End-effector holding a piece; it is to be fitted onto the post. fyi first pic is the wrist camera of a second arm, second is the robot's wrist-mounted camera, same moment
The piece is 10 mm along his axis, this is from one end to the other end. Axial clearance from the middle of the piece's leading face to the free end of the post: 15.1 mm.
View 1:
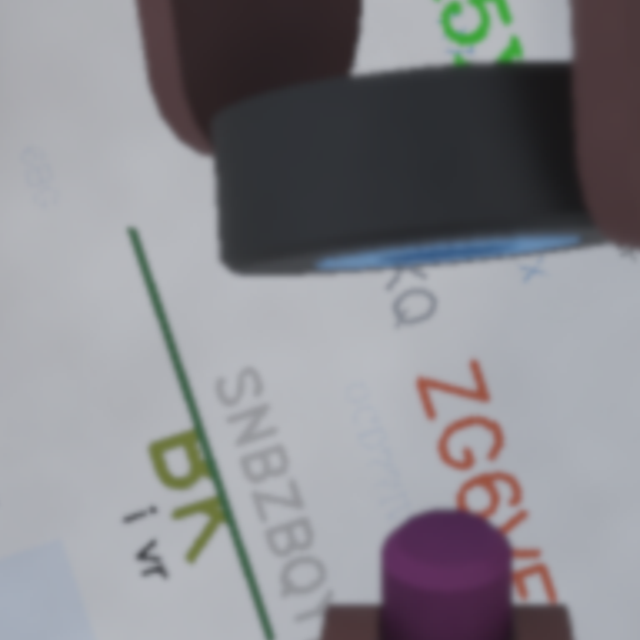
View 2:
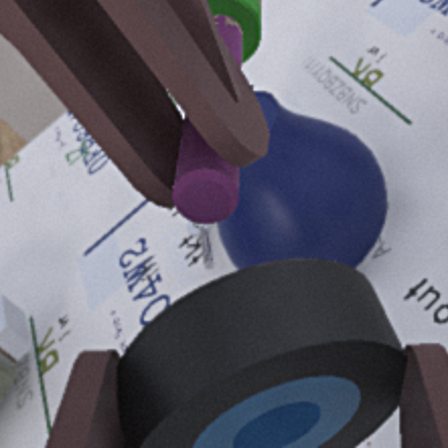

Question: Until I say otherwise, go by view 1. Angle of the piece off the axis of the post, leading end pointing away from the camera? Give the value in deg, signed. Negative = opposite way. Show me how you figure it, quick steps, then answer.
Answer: If it were straight, the piece would be seen about 69° from end-on
It's seen about 93° from end-on
Its tail end leans 93 - 69 = 24° away from the camera, so its leading end points toward the camera
Answer: -24
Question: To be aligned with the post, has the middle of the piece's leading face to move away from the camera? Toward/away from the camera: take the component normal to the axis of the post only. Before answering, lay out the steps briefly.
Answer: View 1: leading end at (448, 253), post at (446, 536)
View 2: leading end at (247, 340), post at (205, 201)
Let g be the gap along the axis, d the offset away from view 1's camera, and s the offset to the right in view 1
s ≈ 0.1 mm
In view 1 it looks 18.2 mm out along the axis: 0.85 g + 0.53 d = 18.2
In view 2 it looks 6.4 mm across the axis (right is positive): 0.63 d - 0.78 s = 6.4
Solving: g = 15.0 mm, d = 10.3 mm
Answer: no
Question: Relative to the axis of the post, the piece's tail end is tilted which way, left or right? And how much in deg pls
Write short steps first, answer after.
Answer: Leading end at (448, 253)
10 mm back along its center line: (434, 112)
If it were straight, that would be at (448, 115)
The difference has a component of 13.6 px left
At about 14.21 px/mm, that's 13.6 / 14.21 = 1.0 mm
Its tail end leans asin(1.0 / 10) = 6° that way, so its leading end points right
Answer: 6° left
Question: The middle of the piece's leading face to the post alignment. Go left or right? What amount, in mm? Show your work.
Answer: Leading end at (448, 253), post at (446, 536)
Gap along the axis ≈ 15.1 mm
Pushed straight on, it lands at (448, 454)
Its miss has a component of 1.1 px right
Scale that way ≈ 14.69 px/mm
Offset = 1.1 / 14.69 = 0.1 mm
Answer: 0.1 mm left
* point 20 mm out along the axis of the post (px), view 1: (446, 240)
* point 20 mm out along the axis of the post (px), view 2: (195, 312)
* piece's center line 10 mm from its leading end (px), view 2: (276, 425)
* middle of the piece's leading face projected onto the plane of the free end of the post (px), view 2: (248, 256)
